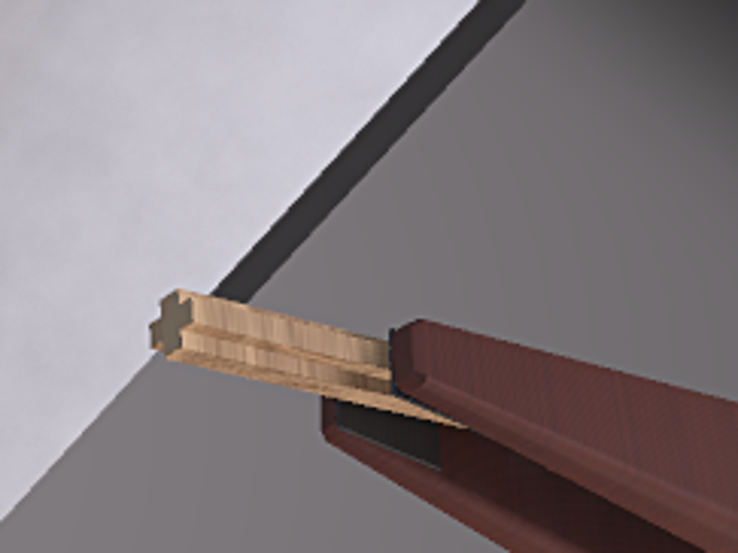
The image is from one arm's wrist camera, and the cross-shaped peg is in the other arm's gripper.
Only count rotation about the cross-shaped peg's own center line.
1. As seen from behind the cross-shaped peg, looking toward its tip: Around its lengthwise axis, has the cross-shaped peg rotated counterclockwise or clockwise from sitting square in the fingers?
Counterclockwise
